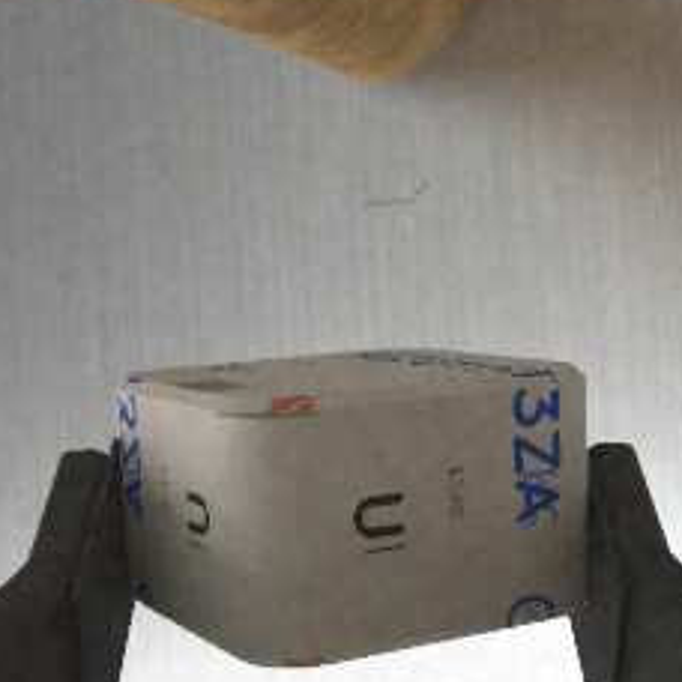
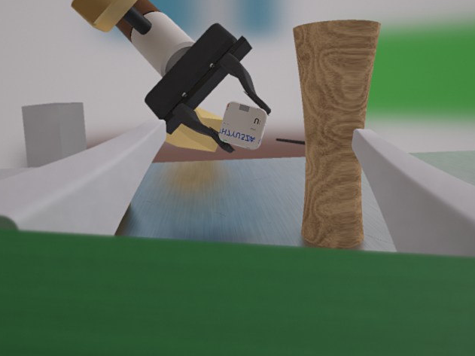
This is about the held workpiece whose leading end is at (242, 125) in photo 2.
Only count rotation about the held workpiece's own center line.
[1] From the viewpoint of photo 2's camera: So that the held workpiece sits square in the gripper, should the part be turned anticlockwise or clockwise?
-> Clockwise

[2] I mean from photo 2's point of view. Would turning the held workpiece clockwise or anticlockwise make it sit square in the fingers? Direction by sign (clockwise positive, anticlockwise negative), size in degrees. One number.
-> 28
